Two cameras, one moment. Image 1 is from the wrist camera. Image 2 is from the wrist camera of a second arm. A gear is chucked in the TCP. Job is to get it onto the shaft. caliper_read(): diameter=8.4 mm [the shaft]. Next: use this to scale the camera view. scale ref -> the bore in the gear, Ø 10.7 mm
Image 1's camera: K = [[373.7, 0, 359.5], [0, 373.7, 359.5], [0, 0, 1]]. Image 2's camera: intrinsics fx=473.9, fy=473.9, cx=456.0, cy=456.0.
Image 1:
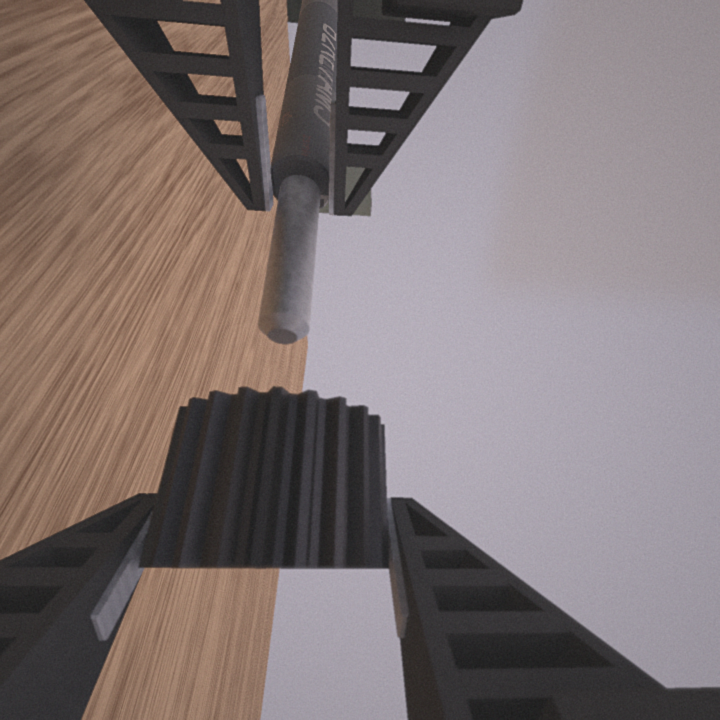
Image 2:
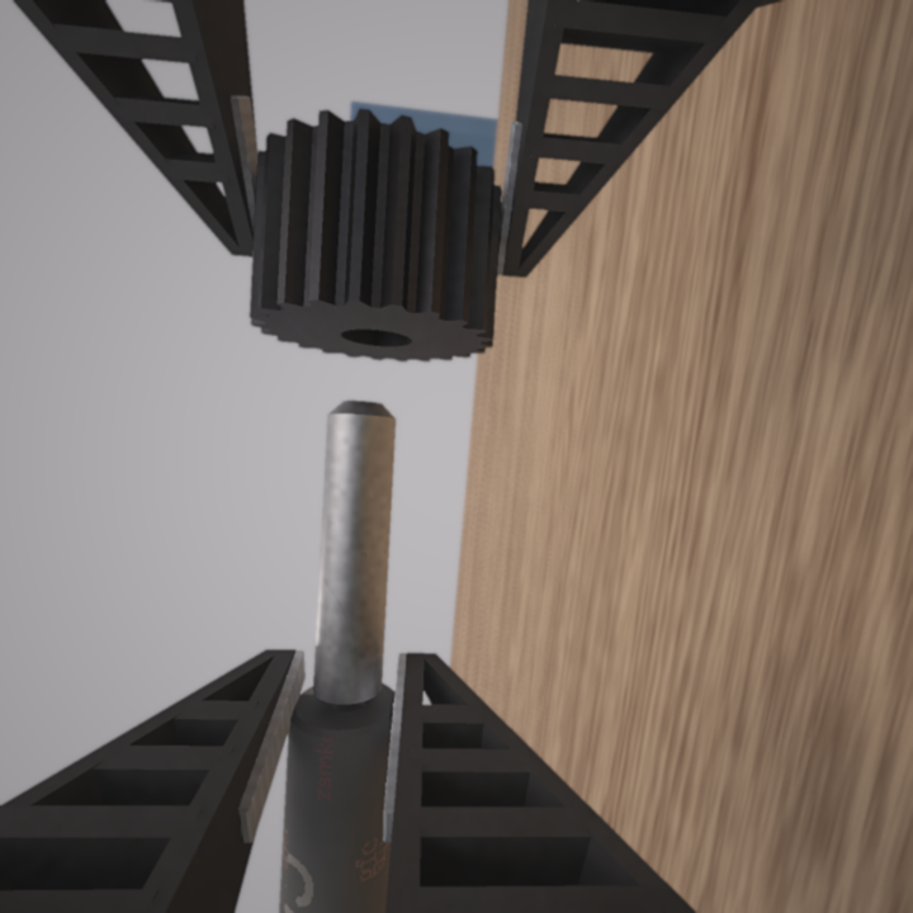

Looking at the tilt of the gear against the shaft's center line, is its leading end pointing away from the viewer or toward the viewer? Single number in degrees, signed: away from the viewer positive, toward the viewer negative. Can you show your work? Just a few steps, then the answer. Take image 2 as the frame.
Leading end at (376, 338)
20 mm back along its center line: (383, 206)
If it were straight, that would be at (383, 206)
The difference has a component of 0.0 px away from the viewer
At about 3.34 px/mm, that's 0.0 / 3.34 = 0.0 mm
Its tail end leans asin(0.0 / 20) = 0° that way
So: 0
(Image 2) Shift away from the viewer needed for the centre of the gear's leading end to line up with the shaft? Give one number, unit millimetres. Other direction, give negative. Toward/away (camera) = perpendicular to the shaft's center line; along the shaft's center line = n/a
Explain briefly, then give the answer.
Image 2: leading end at (376, 338), shaft at (363, 402)
Image 1: leading end at (285, 428), shaft at (282, 336)
Let g be the gap along the axis, d the offset away from image 2's camera, and s the offset to the right in image 2
s ≈ 1.4 mm
In image 2 it looks 9.8 mm out along the axis: 1.0 g - 0.09 d = 9.8
In image 1 it looks 16.1 mm out along the axis: 0.85 g + 0.5 d + 0.15 s = 16.1
Solving: g = 11.0 mm, d = 13.1 mm
So: -13.1
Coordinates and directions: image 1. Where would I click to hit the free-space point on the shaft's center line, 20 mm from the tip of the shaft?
(267, 460)
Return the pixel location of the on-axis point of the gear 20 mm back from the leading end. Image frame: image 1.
(272, 554)
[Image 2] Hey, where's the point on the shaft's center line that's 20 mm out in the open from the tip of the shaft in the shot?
(371, 241)
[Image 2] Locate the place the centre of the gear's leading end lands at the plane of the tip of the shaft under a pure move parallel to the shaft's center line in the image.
(372, 411)
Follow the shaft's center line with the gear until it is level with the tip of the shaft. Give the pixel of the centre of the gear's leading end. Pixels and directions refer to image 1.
(291, 372)
